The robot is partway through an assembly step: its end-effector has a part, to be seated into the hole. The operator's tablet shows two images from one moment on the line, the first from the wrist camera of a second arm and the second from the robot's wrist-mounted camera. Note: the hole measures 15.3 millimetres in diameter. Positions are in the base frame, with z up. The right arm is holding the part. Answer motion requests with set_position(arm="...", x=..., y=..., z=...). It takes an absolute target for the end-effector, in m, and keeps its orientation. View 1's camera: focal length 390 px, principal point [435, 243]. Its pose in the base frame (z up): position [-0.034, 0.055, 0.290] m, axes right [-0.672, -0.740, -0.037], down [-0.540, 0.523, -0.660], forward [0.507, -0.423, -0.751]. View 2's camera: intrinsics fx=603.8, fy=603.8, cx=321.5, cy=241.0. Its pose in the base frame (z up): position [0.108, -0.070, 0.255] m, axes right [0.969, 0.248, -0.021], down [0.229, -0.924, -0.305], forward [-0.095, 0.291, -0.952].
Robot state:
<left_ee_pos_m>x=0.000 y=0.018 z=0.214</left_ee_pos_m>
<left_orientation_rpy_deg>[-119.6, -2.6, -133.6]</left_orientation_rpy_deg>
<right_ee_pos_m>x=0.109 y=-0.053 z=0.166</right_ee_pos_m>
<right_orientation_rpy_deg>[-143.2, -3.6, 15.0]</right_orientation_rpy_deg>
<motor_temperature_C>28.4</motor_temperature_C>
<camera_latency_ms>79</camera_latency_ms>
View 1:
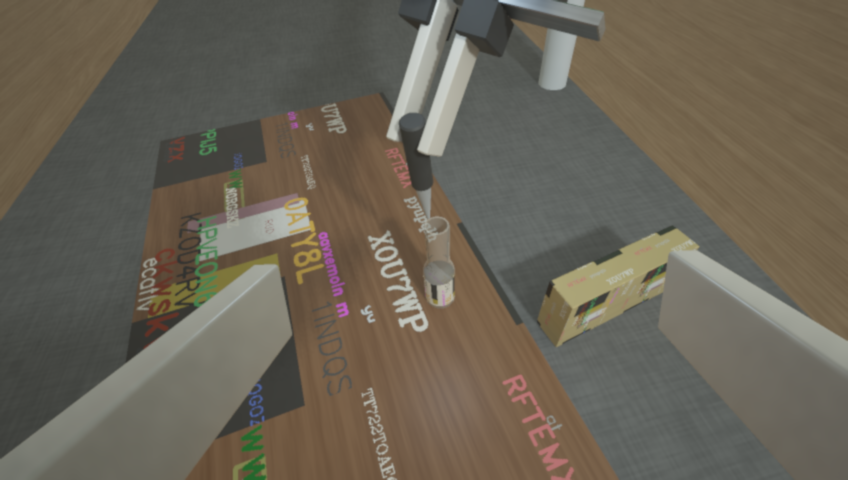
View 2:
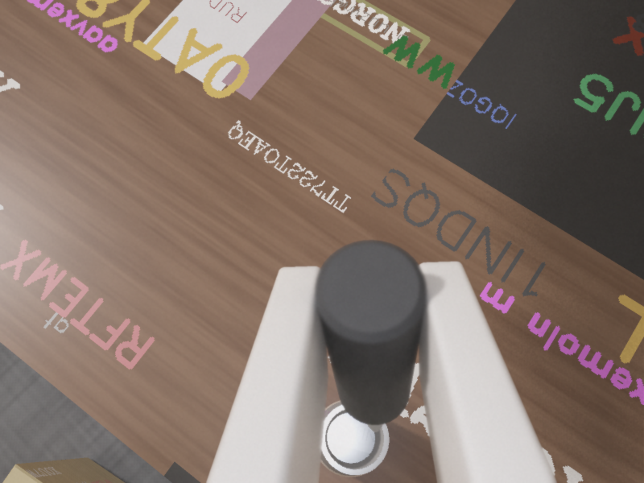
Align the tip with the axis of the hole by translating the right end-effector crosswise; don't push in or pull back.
set_position(arm="right", x=0.105, y=-0.057, z=0.166)
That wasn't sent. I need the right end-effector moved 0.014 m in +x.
set_position(arm="right", x=0.123, y=-0.053, z=0.166)
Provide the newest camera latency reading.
79 ms
